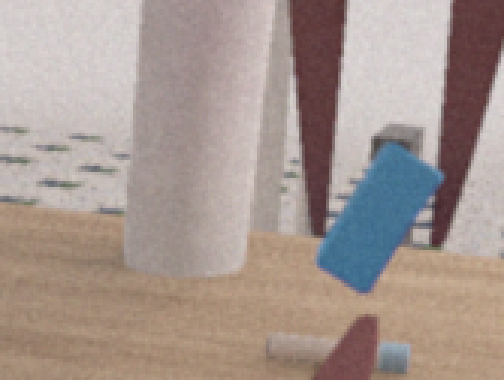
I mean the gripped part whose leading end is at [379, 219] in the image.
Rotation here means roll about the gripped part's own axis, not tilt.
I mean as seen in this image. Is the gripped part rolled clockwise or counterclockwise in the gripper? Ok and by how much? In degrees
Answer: clockwise, 27°

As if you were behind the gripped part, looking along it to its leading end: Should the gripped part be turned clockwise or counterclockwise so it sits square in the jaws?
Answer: clockwise
